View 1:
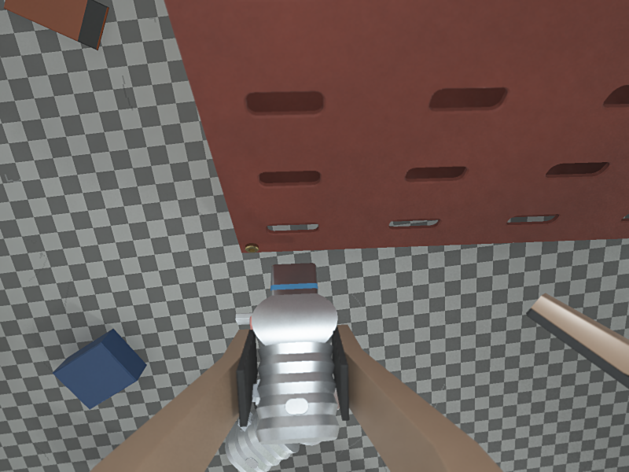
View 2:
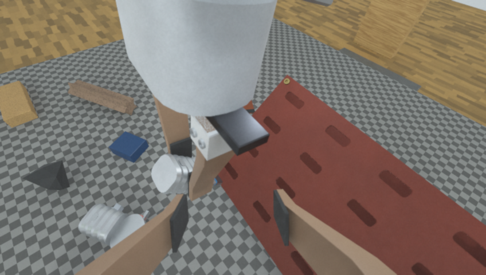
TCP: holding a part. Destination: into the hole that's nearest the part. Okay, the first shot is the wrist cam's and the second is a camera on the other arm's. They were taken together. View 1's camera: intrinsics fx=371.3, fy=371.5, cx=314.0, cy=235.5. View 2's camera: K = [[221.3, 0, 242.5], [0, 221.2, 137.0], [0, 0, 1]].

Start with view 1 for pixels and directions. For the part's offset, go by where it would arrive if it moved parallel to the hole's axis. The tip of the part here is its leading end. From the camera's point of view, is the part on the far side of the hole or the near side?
The far side
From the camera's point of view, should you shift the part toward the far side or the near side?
The near side
